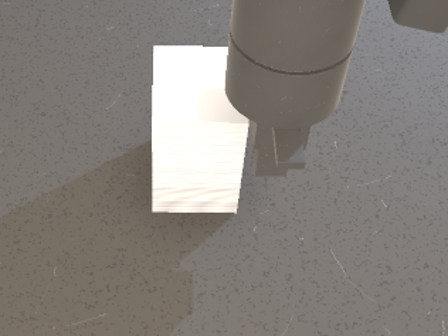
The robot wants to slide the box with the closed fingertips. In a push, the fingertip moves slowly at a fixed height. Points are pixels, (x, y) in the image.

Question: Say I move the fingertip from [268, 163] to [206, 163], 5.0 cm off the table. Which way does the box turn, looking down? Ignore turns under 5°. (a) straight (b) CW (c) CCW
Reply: b
